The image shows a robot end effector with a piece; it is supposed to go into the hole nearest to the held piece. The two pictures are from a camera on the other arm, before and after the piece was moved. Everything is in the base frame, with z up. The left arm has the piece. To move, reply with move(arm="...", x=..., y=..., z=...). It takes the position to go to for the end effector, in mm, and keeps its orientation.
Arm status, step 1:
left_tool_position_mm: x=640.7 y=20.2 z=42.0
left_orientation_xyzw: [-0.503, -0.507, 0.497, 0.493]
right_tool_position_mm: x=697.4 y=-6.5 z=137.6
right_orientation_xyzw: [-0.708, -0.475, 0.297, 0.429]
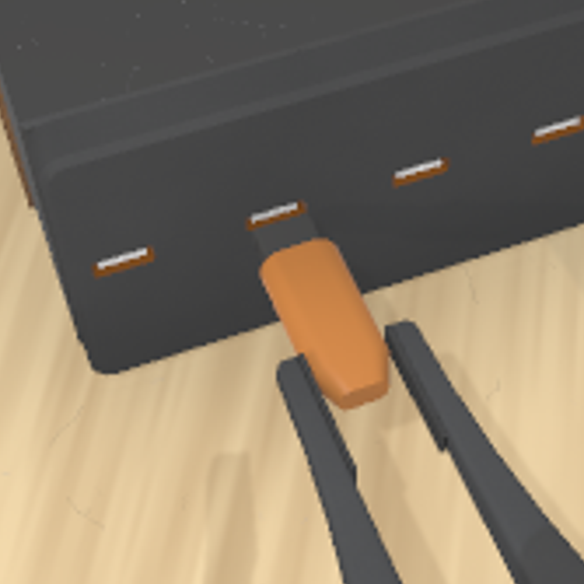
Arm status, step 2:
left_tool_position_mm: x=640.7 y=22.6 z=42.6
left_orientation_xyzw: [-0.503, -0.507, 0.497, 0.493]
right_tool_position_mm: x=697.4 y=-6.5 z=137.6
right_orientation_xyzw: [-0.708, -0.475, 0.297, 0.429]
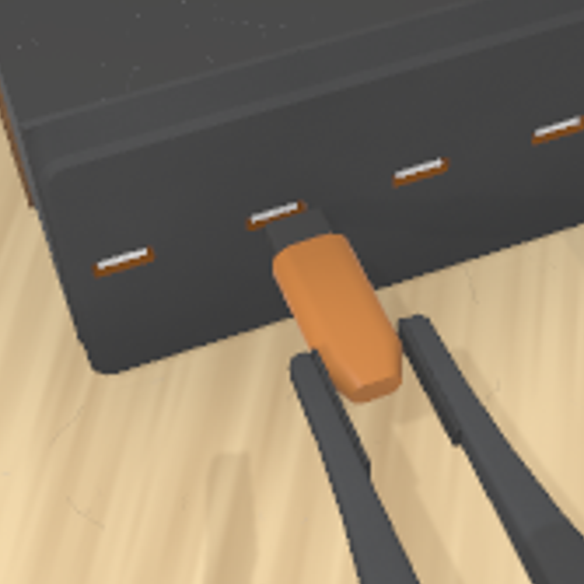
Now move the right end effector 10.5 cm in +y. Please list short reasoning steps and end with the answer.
Now at x=697.4 y=-6.5 z=137.6
Move by x=0.0 y=105.0 z=0.0
x: 697.4 + 0.0 = 697.4
y: -6.5 + 105.0 = 98.5
z: 137.6 + 0.0 = 137.6
So: move(arm="right", x=697.4, y=98.5, z=137.6)
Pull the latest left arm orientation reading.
[-0.503, -0.507, 0.497, 0.493]
